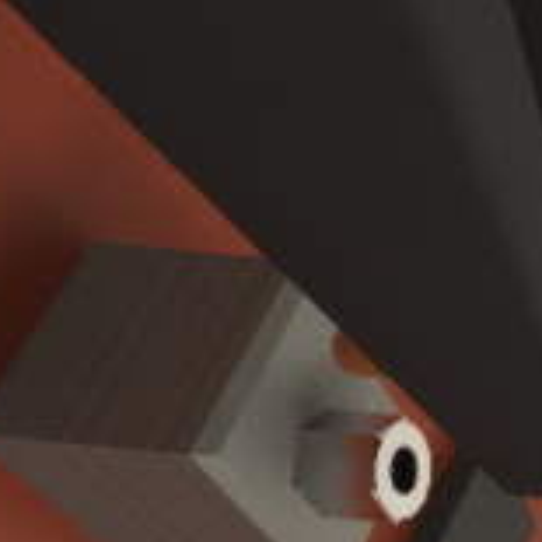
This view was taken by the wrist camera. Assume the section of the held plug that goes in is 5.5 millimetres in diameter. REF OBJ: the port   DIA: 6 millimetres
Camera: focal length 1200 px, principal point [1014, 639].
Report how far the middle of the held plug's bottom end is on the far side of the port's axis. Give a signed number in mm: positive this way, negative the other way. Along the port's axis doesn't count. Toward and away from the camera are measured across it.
-20
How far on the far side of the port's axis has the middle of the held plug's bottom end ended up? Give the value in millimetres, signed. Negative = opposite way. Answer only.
-20
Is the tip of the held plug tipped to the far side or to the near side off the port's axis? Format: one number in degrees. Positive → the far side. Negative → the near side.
0
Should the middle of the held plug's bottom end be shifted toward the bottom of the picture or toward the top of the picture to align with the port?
down
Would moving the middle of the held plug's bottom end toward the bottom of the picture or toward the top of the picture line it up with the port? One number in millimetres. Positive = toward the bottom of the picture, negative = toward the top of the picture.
+13
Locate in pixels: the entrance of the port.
[404, 470]
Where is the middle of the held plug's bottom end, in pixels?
[343, 348]
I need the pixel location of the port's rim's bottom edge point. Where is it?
[403, 495]
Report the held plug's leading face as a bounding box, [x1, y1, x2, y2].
[331, 328, 354, 367]
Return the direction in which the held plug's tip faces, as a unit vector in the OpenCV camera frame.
[-0.99, -0.09, 0.04]
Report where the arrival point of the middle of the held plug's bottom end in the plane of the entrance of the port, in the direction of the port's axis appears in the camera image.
[294, 343]
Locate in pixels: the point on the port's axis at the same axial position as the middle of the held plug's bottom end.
[445, 474]
